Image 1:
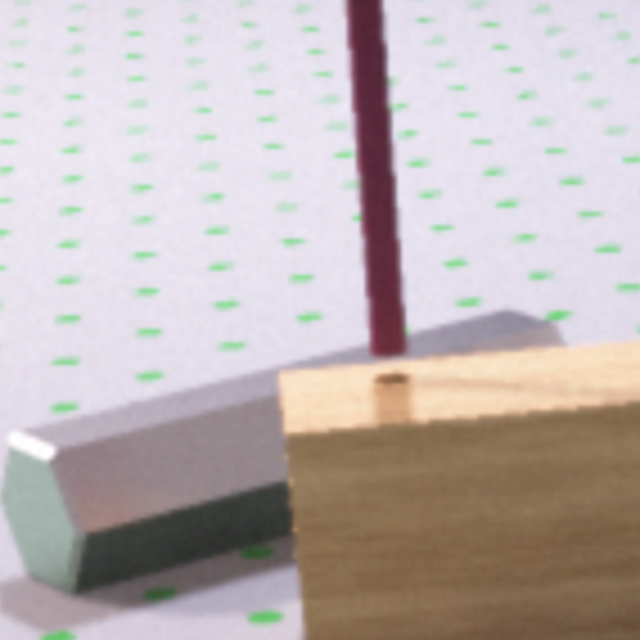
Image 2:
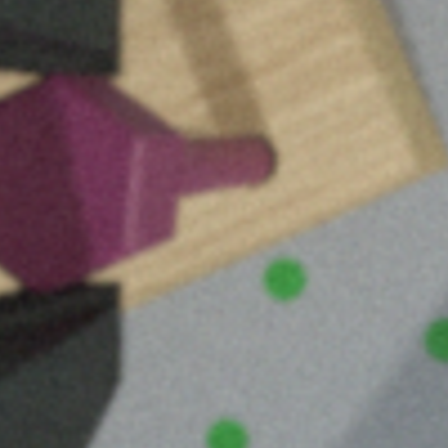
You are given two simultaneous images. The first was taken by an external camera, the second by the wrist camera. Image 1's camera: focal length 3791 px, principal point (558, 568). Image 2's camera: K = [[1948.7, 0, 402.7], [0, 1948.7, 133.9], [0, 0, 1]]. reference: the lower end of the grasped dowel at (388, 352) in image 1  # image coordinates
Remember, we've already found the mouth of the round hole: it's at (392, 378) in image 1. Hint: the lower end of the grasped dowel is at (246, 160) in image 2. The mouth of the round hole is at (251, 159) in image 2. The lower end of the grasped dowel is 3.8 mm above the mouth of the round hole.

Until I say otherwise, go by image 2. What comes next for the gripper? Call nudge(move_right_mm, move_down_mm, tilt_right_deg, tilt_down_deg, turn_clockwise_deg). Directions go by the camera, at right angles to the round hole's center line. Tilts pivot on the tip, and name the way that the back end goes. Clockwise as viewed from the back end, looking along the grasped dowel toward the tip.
nudge(-0.2, 0.0, 1, -1, 0)
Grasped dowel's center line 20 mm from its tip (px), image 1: (379, 215)
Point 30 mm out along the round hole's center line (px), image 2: (187, 164)
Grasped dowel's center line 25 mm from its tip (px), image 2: (190, 166)
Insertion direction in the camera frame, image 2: [0.12, 0.00, 0.99]
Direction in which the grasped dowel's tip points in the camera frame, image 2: [0.13, -0.01, 0.99]
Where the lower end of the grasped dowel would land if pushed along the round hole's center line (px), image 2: (253, 160)
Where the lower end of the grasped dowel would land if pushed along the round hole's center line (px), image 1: (391, 378)

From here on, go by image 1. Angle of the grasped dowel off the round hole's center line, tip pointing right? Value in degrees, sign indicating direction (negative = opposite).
-1

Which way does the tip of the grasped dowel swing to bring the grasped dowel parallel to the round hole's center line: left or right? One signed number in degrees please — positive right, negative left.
1
